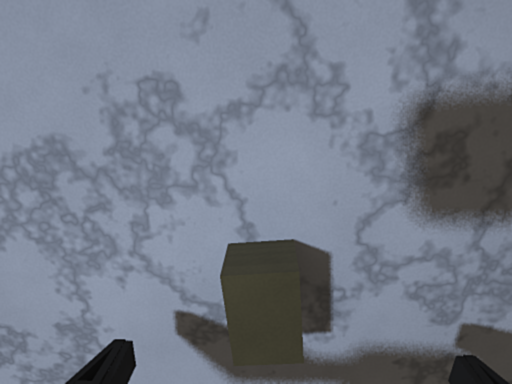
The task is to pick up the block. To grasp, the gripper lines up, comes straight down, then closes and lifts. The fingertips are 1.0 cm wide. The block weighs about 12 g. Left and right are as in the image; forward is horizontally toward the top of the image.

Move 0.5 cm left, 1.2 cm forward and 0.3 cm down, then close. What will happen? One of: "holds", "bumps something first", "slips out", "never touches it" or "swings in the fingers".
holds
